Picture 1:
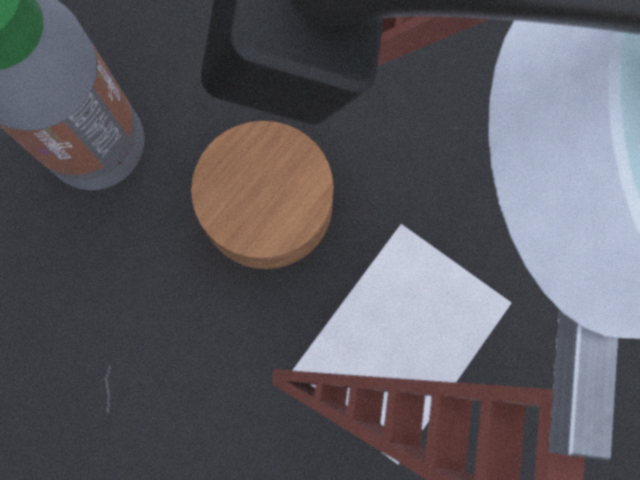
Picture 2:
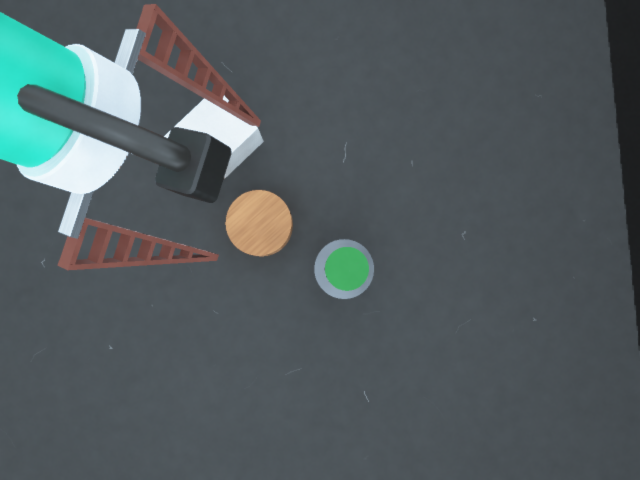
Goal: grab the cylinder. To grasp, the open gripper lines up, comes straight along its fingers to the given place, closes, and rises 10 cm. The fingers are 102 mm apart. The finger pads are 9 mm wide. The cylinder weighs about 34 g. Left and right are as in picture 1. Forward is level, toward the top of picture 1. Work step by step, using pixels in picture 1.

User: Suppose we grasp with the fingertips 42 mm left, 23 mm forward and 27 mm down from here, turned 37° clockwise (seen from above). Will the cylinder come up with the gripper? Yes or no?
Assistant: Open fingertips: [94, 270] and [293, 85]
Their height above the table: 31 mm
Way in: clear.
Between the pads: nothing. They close 4 mm short of it.
Answer: No
